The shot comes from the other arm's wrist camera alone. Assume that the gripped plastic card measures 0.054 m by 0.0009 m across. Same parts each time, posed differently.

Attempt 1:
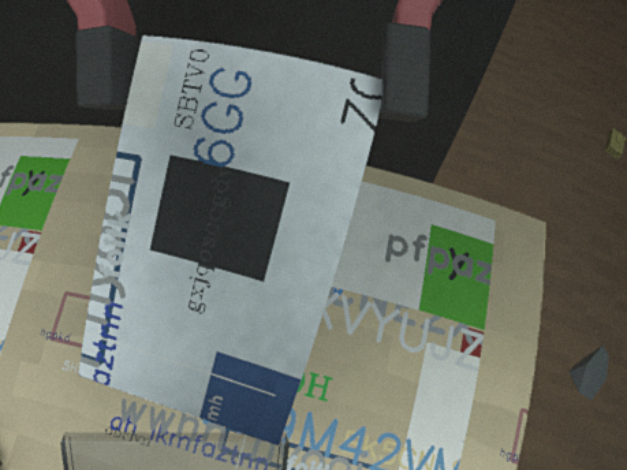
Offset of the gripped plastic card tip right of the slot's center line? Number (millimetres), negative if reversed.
-0.1
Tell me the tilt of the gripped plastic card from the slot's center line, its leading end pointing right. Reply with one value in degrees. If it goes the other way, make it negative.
-12.1
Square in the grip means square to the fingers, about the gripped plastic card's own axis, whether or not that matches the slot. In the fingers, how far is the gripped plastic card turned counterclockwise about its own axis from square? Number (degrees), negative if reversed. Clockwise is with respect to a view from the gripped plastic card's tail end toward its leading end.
0.3
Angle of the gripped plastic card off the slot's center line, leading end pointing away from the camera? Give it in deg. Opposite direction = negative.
-0.1
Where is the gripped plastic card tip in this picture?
(174, 408)

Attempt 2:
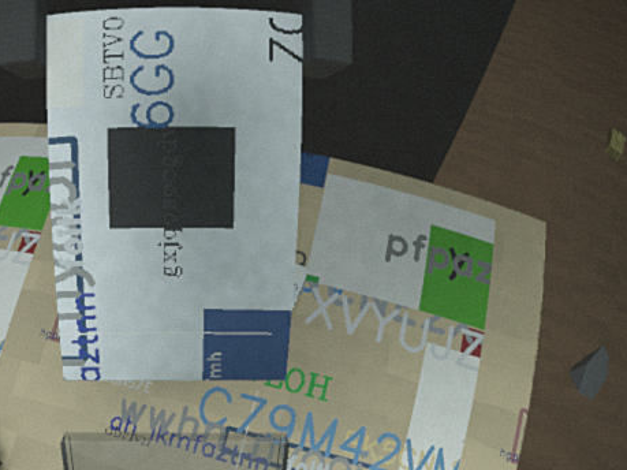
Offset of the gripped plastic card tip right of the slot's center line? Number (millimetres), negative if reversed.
0.0
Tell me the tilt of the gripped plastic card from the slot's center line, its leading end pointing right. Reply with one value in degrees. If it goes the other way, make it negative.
0.0
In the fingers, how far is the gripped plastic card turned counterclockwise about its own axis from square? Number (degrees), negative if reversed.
0.0
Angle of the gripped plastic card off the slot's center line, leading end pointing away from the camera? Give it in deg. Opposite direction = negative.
0.0
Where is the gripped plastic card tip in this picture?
(174, 379)

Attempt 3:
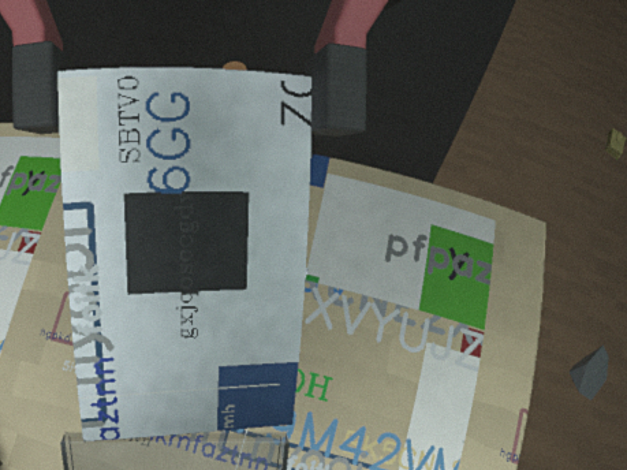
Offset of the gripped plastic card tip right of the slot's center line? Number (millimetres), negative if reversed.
4.0
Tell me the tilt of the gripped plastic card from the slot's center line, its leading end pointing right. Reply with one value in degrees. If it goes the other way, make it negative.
0.6
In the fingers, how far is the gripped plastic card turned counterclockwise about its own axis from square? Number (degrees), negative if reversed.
9.0
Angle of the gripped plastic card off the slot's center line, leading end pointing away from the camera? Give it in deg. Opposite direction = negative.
0.0
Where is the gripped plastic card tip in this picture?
(190, 432)

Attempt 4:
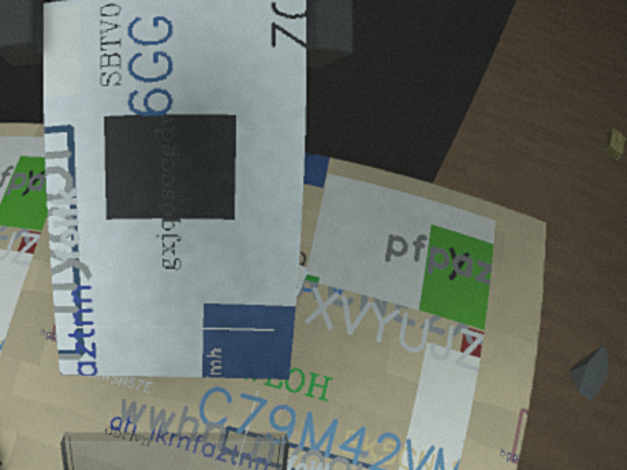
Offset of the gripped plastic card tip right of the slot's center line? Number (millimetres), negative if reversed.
-0.3
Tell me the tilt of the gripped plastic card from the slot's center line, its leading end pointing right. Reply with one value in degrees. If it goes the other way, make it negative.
0.0
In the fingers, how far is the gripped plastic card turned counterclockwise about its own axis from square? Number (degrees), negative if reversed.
-8.0
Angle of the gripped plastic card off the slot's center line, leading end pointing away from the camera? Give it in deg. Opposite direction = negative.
0.0
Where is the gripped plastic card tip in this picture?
(173, 376)

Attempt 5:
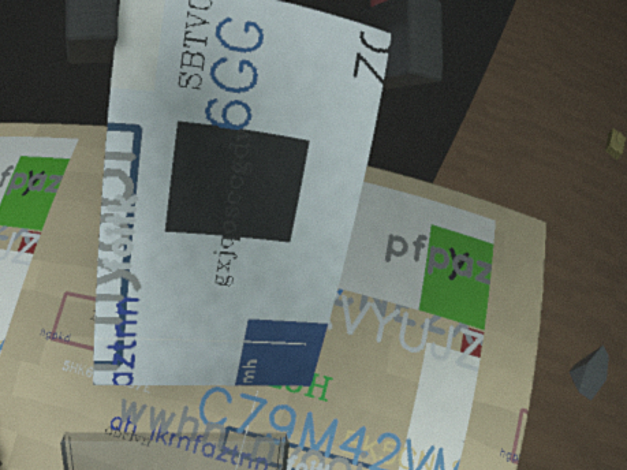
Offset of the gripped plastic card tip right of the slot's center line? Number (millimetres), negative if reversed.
7.9
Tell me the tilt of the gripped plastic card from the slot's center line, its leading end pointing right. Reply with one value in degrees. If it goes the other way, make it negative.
-6.7
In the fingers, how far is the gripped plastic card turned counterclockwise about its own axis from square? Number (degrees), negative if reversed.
-0.4
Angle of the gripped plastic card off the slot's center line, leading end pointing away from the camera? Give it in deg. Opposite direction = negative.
7.4
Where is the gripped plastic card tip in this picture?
(207, 384)

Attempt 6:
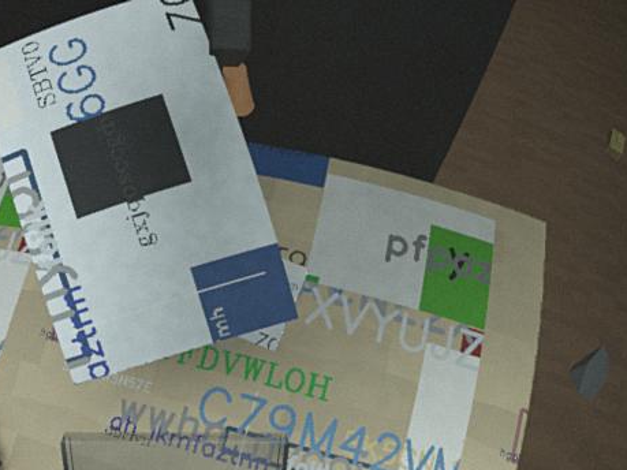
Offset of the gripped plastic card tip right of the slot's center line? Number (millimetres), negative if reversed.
2.4
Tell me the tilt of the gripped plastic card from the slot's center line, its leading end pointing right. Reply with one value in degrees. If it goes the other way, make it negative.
17.3
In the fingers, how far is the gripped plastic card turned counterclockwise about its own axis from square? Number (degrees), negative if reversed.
-1.9
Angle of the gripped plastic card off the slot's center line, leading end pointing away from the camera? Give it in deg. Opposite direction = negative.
-12.3
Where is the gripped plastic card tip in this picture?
(185, 351)
